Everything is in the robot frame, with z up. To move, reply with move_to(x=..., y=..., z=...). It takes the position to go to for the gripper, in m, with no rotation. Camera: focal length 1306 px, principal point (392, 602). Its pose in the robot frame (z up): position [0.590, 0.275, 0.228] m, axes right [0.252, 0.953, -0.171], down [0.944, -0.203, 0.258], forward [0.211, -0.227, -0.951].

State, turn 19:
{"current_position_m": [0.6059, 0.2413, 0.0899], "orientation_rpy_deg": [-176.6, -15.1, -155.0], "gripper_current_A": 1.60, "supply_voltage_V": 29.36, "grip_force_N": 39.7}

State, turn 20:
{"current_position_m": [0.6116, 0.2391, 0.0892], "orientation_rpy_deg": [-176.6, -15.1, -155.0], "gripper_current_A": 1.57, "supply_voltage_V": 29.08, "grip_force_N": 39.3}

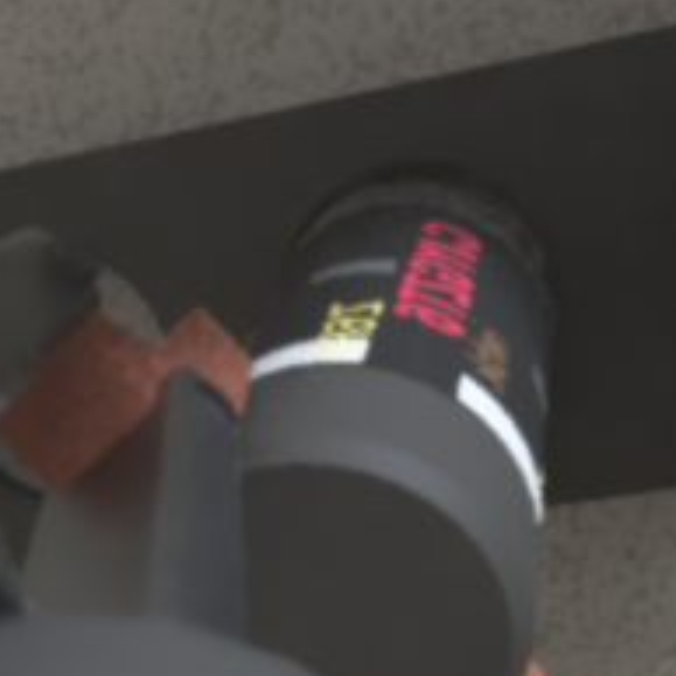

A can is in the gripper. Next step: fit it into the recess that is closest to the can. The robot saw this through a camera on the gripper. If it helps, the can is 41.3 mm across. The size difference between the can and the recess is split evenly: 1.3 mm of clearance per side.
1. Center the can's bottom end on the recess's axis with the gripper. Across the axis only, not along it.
move_to(x=0.6121, y=0.2377, z=0.0892)
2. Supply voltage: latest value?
29.08 V
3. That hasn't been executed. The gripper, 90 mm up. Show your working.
Now at [0.6116, 0.2391, 0.0892]
Move by [0.0000, 0.0000, 0.0900]
x: 0.6116 + 0.0000 = 0.6116
y: 0.2391 + 0.0000 = 0.2391
z: 0.0892 + 0.0900 = 0.1792
Answer: move_to(x=0.6116, y=0.2391, z=0.1792)
